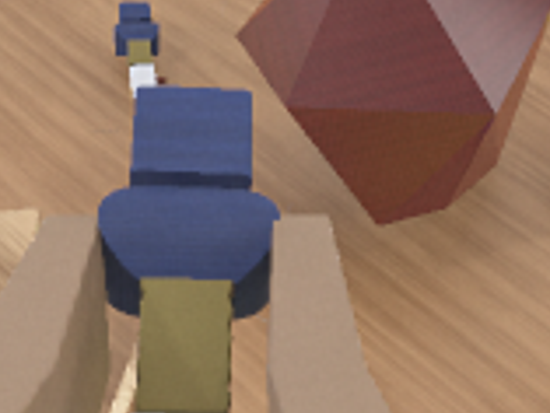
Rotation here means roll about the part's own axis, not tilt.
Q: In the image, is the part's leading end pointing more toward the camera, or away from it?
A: Away

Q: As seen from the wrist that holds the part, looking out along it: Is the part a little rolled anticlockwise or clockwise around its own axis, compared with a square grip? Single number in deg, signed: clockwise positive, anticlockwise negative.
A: 5

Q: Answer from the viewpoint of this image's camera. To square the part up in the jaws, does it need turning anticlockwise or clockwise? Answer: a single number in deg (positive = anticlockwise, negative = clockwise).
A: 5

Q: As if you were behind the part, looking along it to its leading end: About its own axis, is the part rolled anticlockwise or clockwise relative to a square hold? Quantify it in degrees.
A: 5 deg clockwise
